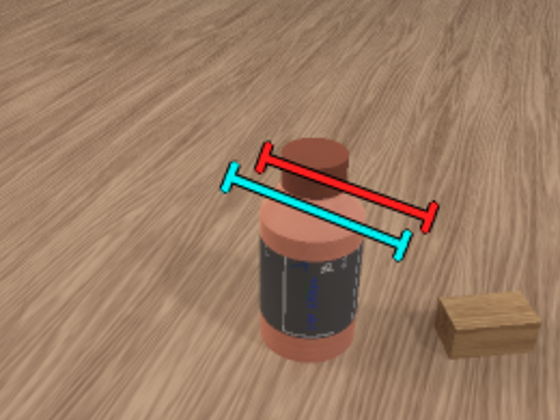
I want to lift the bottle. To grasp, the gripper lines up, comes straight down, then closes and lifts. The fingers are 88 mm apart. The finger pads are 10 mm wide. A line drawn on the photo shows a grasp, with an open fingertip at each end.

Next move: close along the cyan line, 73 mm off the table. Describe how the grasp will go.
It's held firmly, and lifts cleanly.
